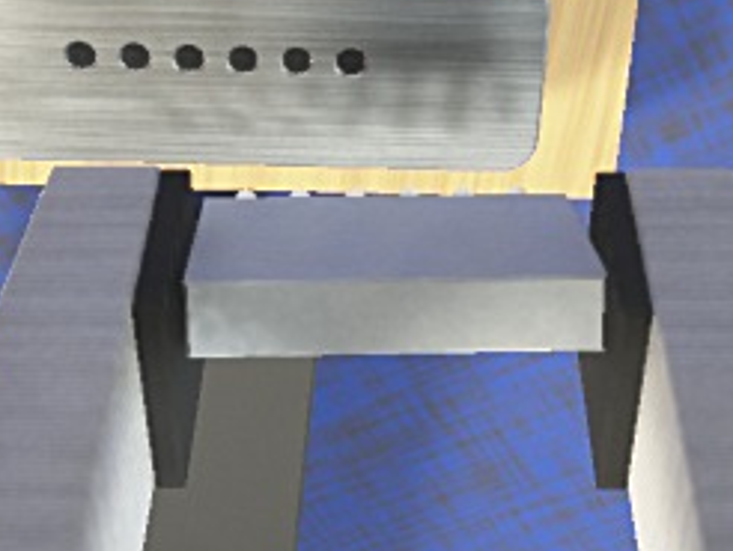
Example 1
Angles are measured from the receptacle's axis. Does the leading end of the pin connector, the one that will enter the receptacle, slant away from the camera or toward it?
away
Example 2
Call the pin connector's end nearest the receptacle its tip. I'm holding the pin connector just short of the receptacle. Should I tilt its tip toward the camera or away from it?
Toward the camera.
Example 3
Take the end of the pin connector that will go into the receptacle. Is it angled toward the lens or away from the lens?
Away from the lens
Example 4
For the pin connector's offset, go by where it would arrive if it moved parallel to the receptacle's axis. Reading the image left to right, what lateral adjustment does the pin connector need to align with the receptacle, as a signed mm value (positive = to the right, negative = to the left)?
-16.8 mm
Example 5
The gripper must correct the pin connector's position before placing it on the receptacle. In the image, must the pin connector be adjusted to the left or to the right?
To the left
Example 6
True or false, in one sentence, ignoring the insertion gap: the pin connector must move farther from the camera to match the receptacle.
False, it must not move farther from the camera.
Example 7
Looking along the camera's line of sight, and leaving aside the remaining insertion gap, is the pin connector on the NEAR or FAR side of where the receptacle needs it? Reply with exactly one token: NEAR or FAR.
FAR
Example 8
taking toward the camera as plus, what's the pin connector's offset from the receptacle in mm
-8.5 mm
